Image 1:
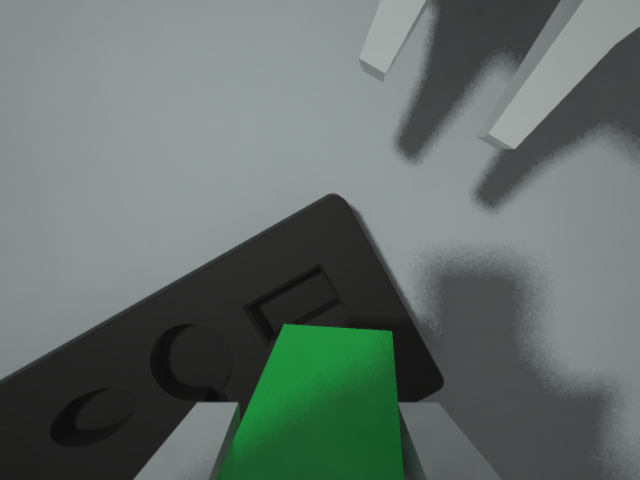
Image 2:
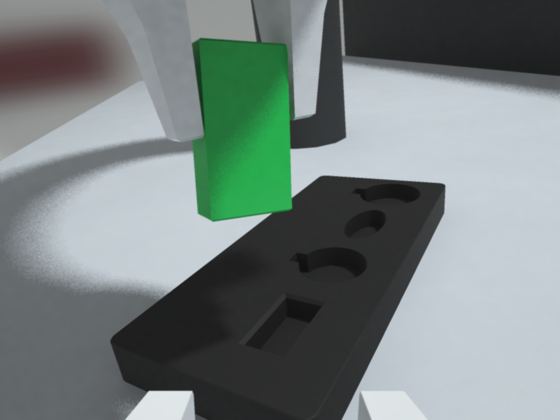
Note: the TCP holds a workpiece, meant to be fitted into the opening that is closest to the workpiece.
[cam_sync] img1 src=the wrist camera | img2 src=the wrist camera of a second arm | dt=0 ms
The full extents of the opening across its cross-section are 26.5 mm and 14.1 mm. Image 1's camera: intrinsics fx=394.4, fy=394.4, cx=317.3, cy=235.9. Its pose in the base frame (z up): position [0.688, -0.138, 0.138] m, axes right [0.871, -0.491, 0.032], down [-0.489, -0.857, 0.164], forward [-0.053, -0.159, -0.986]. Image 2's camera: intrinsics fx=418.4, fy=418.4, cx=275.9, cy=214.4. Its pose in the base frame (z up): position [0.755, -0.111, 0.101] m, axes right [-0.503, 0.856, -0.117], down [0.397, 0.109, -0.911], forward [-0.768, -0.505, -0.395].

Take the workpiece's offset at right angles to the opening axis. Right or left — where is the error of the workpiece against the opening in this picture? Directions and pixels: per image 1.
Right
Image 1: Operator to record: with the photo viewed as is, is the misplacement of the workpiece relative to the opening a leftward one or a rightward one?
Rightward
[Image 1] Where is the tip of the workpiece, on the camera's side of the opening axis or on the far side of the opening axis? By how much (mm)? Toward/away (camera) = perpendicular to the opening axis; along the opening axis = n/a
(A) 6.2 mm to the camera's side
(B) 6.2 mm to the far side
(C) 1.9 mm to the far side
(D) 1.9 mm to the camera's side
A
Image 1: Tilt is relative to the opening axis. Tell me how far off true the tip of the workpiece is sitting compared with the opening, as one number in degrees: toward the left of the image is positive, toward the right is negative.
-9.9°
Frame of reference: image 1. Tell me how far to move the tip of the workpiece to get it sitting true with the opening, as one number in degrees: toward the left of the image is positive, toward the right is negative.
9.9°
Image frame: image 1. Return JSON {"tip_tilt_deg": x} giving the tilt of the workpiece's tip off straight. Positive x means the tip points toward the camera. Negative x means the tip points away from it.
{"tip_tilt_deg": 7.2}
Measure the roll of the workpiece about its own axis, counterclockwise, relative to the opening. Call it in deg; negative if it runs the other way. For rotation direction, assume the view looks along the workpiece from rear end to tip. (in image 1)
-29.4
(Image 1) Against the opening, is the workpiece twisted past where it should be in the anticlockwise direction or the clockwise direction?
clockwise
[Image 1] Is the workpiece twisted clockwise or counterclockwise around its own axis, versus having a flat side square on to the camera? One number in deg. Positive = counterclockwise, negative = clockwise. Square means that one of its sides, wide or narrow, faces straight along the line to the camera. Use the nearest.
7.6
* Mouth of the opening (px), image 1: (293, 306)
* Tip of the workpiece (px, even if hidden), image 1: (337, 347)
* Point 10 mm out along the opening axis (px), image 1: (292, 318)
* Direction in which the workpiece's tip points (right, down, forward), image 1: [0.14, -0.29, 0.95]
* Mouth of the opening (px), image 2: (284, 321)
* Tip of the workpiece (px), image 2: (245, 213)
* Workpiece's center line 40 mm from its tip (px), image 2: (237, 48)
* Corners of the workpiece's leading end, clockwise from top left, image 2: (200, 215), (273, 205), (289, 210), (212, 221)
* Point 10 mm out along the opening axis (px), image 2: (281, 295)
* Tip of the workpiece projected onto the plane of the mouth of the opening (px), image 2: (266, 346)
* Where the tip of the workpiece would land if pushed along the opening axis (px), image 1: (326, 286)
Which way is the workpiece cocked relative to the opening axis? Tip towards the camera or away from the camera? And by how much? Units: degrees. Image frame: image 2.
Towards, 10.9 deg
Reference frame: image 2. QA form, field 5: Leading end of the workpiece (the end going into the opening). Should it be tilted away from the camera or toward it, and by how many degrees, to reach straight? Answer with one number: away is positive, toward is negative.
10.9°
